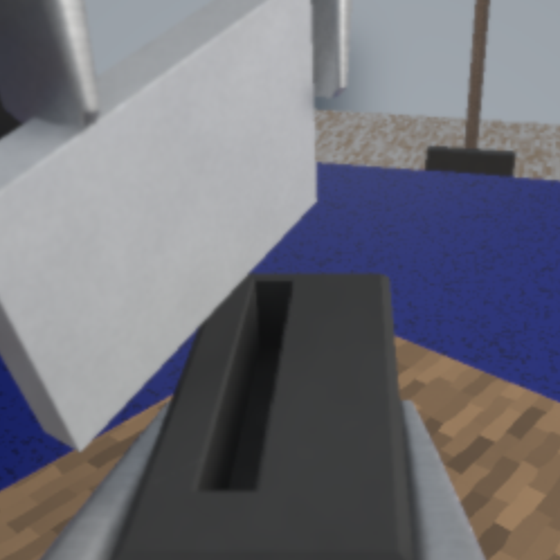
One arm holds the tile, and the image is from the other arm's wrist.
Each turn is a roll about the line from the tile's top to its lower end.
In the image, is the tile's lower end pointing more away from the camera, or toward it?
Away
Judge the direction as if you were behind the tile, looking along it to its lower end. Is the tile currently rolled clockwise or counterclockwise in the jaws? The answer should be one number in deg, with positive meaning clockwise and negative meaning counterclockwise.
-4
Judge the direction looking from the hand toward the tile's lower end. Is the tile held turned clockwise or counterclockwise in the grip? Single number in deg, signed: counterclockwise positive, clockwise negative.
4
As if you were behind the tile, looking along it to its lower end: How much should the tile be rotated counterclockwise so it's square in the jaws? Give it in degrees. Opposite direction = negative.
-4
